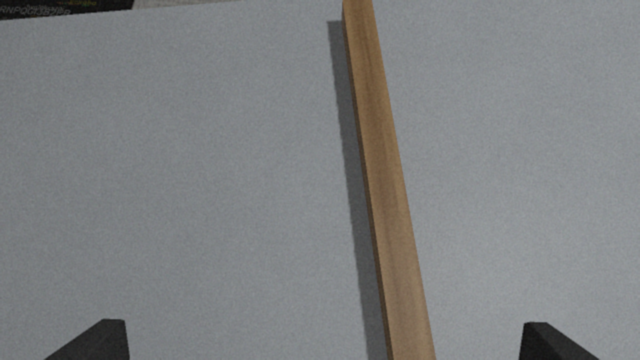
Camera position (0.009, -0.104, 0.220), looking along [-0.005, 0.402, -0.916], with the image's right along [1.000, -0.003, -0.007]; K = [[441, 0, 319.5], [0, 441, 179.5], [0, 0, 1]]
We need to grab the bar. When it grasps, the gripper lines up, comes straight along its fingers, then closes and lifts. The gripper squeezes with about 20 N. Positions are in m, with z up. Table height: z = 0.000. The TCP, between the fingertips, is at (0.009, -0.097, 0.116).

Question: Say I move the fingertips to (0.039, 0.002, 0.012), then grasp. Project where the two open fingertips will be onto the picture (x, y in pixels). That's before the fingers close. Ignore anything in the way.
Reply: (295, 153) and (461, 154)

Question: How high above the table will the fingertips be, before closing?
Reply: 0.012 m

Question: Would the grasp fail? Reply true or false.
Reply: false

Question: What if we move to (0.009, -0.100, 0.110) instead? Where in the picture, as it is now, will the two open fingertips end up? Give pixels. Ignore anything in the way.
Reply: (135, 354) and (512, 356)

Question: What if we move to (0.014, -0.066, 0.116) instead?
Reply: (168, 209) and (518, 211)

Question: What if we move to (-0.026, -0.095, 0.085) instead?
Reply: (52, 339) and (354, 341)
